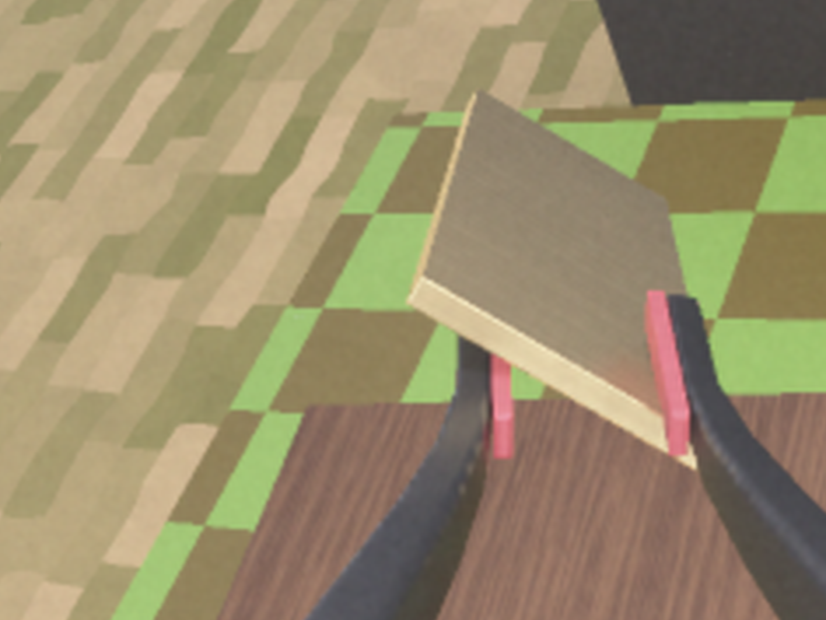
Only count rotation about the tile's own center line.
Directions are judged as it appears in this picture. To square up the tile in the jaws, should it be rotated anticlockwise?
yes
